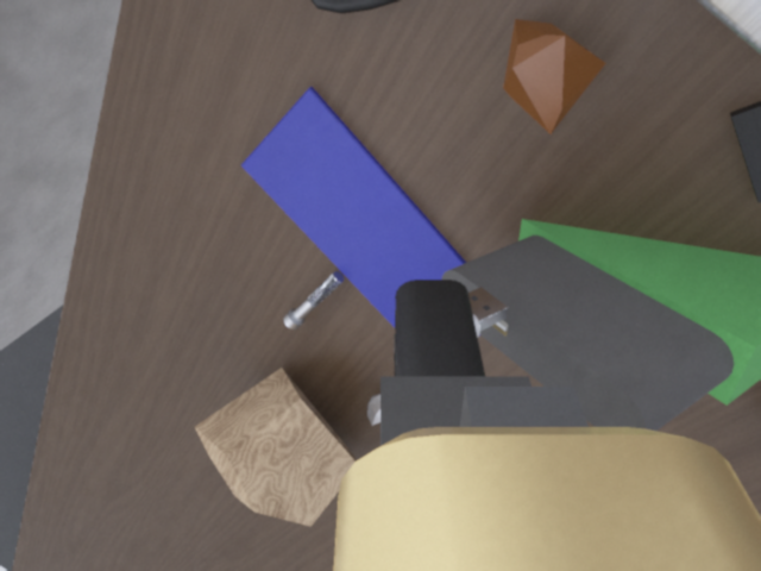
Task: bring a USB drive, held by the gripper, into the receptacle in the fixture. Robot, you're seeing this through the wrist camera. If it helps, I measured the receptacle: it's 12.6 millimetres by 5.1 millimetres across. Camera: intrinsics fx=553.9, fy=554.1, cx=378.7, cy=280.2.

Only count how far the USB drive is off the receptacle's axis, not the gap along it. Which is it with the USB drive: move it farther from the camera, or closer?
Move it farther from the camera, 7.7 mm.
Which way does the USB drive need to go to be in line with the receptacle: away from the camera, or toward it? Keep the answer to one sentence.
It needs to go away from the camera.
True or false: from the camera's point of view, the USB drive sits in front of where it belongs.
True
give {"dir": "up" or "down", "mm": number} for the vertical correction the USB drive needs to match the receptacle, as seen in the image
{"dir": "down", "mm": 4.9}
